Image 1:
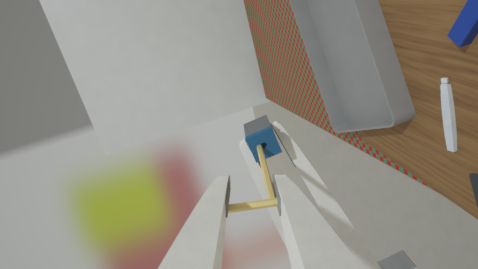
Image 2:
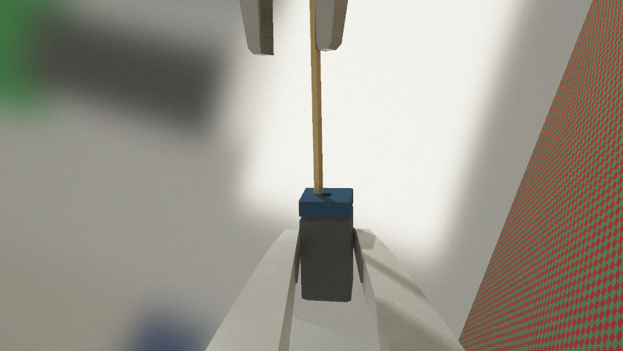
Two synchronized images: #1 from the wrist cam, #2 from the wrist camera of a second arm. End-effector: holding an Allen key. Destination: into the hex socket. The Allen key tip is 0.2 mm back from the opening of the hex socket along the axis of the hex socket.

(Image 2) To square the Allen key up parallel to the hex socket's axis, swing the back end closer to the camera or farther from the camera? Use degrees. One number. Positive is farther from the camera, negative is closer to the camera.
0.0
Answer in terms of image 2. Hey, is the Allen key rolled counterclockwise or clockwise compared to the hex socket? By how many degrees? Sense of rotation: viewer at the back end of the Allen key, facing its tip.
Can't tell exactly from this view: somewhere between 29.0 degrees clockwise and 15.0 degrees counterclockwise. A closer look or another angle would help.
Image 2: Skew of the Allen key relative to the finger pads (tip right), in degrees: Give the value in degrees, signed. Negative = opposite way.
-2.0
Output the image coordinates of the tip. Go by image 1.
(259, 147)
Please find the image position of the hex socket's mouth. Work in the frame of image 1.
(264, 145)
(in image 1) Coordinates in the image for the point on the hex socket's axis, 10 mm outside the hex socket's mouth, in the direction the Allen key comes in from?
(265, 151)
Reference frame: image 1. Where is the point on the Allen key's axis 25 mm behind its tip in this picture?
(263, 163)
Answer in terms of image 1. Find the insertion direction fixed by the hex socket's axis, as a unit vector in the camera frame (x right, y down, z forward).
[-0.03, -0.28, 0.96]
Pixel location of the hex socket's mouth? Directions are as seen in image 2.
(327, 194)
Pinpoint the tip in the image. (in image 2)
(318, 193)
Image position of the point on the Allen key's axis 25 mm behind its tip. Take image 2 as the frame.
(316, 113)
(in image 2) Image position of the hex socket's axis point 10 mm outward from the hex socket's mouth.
(326, 163)
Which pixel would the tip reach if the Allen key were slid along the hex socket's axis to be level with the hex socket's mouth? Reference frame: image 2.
(318, 194)
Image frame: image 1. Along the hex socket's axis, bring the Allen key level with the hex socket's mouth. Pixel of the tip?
(259, 146)
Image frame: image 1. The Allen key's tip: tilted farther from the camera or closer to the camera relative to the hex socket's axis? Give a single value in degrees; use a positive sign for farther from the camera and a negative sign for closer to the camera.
0.0
